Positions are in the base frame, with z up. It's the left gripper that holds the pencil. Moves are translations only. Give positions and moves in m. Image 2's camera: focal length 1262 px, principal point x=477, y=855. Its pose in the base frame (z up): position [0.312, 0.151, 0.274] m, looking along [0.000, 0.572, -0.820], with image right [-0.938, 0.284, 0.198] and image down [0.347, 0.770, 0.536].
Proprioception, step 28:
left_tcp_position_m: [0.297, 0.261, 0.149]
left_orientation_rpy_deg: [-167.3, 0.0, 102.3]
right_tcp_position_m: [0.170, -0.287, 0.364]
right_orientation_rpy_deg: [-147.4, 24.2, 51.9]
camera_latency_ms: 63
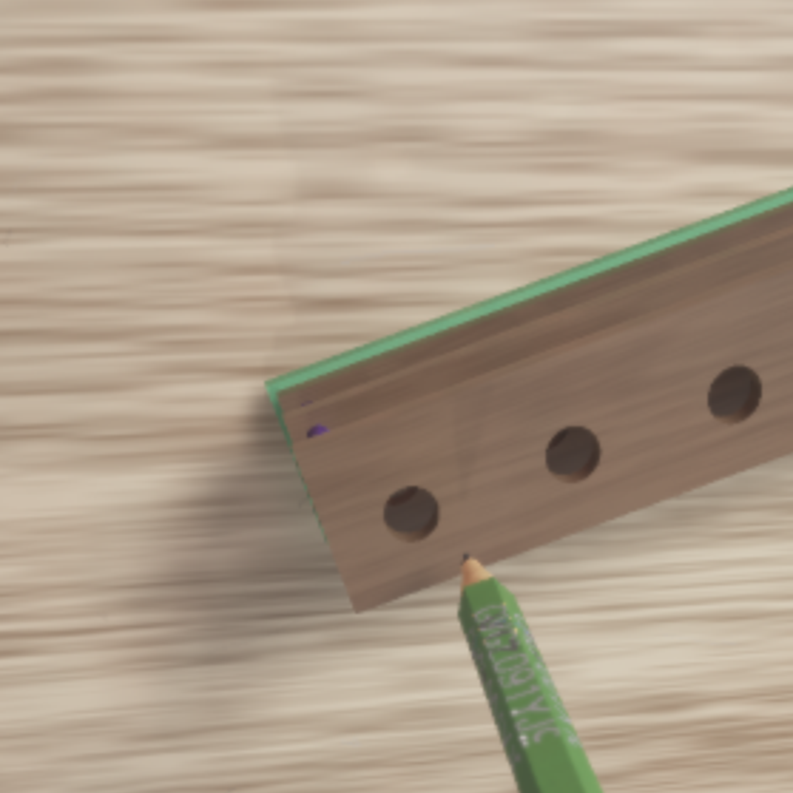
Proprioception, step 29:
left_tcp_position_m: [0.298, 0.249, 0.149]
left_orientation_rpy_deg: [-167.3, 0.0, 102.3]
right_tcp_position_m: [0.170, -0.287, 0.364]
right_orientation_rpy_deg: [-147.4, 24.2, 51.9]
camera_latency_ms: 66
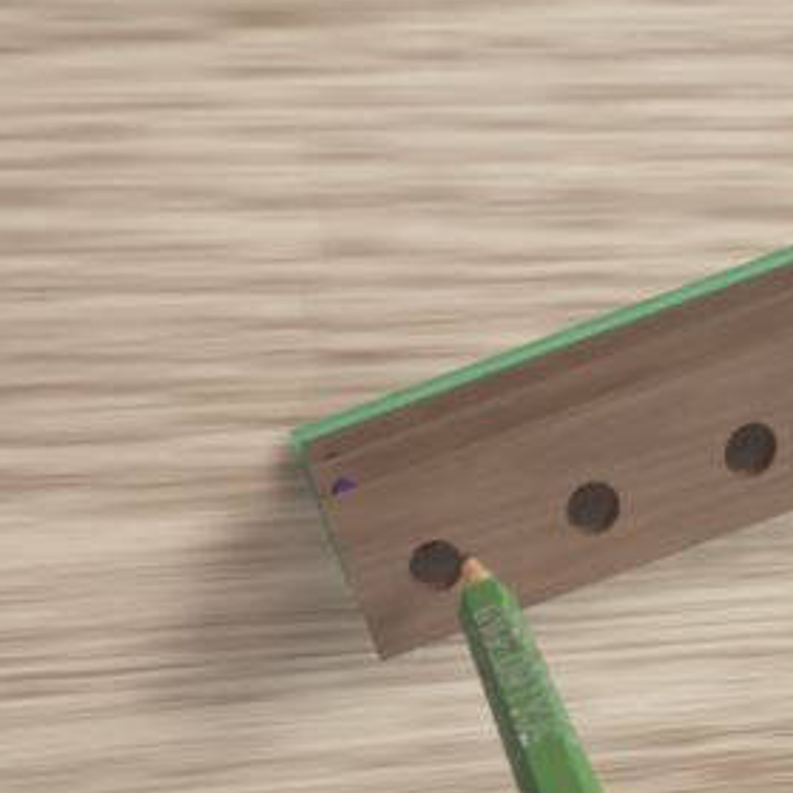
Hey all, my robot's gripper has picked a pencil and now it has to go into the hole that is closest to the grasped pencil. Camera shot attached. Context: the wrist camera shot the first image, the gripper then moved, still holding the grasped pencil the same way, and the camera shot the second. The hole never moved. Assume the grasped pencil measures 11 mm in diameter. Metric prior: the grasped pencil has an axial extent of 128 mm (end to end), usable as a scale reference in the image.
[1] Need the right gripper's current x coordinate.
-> 0.170
